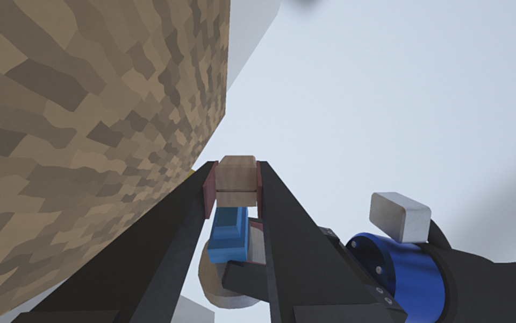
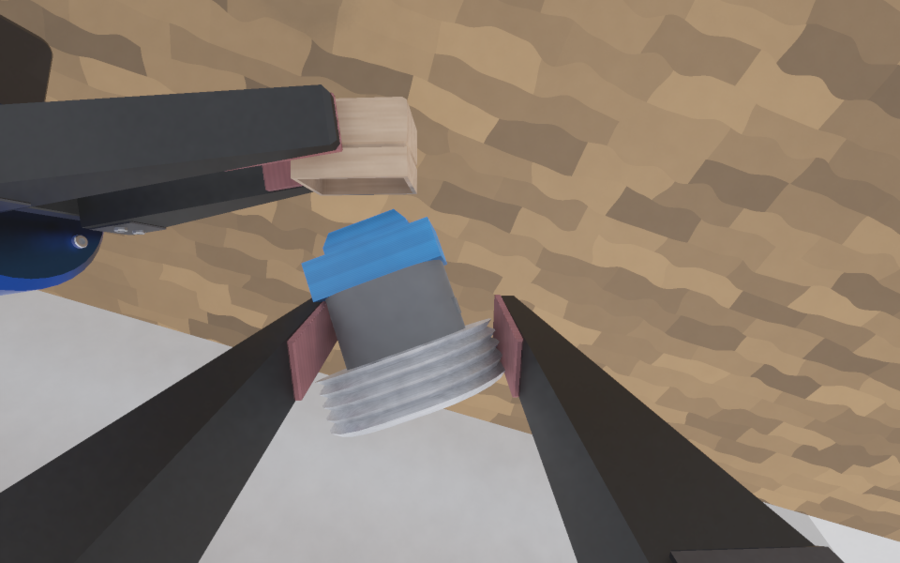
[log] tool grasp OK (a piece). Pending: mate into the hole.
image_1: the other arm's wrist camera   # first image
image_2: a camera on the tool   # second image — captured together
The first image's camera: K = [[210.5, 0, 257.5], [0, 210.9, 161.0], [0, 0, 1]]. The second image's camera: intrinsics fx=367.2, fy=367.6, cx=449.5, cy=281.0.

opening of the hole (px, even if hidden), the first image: (238, 196)
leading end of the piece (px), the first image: (227, 212)
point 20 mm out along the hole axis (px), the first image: (238, 225)
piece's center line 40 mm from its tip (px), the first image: (235, 252)
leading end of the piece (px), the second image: (366, 225)
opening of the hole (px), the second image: (359, 186)
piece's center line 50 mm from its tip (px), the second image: (414, 366)
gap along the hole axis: 1.14 cm
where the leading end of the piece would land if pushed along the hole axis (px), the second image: (366, 192)
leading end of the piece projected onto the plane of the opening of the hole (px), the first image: (227, 196)
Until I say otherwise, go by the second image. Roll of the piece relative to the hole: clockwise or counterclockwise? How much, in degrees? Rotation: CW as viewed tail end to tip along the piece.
counterclockwise, 1°
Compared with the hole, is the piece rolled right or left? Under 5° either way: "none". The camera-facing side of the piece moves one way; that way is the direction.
none
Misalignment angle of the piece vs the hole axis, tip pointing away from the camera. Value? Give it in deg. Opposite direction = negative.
10
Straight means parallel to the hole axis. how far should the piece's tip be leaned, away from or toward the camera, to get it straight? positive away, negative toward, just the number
-10°
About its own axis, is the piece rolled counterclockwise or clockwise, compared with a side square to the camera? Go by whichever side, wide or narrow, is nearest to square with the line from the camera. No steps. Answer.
counterclockwise
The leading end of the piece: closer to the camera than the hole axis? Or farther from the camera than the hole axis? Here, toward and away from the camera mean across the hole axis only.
farther
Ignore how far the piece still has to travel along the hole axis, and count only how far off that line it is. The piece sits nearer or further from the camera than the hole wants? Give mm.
Further, 6.6 mm.
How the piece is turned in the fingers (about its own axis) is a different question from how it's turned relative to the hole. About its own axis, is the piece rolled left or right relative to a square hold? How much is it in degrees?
left, 7°
